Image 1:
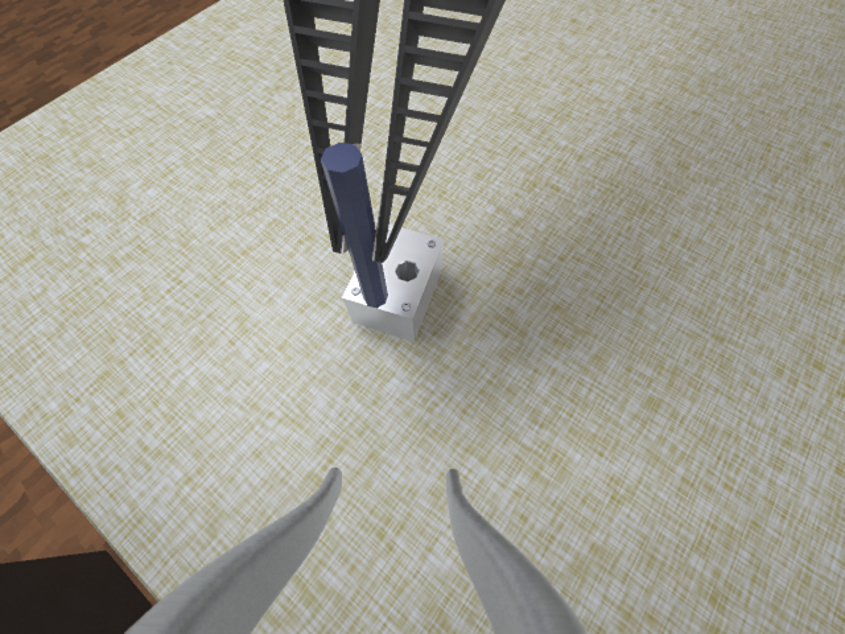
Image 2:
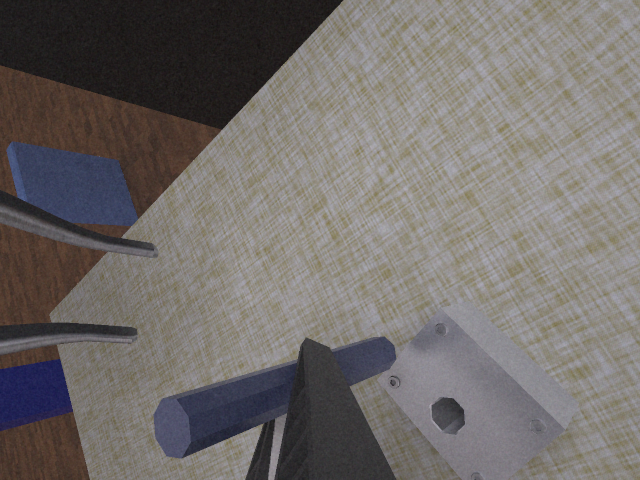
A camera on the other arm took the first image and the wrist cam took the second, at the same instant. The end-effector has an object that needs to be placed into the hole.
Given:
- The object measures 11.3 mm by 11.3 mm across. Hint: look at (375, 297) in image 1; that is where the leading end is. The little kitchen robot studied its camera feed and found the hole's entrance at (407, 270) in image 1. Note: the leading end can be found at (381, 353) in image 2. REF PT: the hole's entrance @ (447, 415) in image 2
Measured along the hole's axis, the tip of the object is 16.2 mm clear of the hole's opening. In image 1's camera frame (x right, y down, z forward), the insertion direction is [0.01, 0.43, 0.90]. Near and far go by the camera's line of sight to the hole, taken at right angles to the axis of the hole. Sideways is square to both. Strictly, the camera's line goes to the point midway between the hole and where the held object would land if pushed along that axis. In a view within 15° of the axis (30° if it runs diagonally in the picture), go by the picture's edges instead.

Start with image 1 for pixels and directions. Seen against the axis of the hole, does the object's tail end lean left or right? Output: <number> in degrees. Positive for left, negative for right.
0.0
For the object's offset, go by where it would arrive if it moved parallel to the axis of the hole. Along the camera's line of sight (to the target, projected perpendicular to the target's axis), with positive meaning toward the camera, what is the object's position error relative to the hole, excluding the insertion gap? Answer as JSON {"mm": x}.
{"mm": 22}
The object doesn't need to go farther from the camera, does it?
Yes, it does.
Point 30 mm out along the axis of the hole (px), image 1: (404, 237)
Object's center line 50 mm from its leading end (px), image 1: (360, 234)
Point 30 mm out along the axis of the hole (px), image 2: (411, 442)
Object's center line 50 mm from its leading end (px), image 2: (290, 385)
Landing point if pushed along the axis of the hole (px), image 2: (401, 345)
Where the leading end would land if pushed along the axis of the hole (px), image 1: (379, 311)
